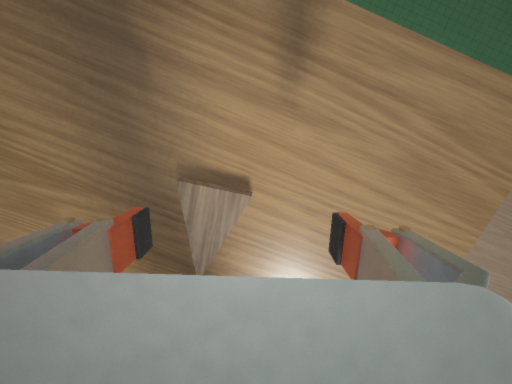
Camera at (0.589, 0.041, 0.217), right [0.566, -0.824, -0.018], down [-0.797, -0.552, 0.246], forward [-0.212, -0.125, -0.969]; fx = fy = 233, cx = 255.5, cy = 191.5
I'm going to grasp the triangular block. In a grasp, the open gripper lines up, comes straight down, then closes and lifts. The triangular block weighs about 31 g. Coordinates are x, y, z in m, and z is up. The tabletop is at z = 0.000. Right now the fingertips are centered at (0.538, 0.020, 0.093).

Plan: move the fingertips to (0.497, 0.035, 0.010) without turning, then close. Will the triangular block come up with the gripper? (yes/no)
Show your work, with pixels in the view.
Open fingertips: (157, 218) and (264, 220)
Their height above the table: 0.010 m
Way in: clear.
The fingers overlap it by 0.005 m from their tips.
Width at the pads: 0.054 m
Once gripped, the pads press on it about 20° from head-on.
Weight: about 31 g
Center of mass: (210, 219), 0.003 m horizontally from the middle of where it's gripped
The pads can hold that.
Answer: yes

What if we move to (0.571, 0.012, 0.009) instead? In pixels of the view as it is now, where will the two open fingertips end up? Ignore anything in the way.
(219, 167) and (333, 169)

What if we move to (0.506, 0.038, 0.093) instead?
(99, 252) and (272, 257)

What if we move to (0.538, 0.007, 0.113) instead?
(157, 256) and (362, 262)

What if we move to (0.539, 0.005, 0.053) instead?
(194, 215) and (331, 219)
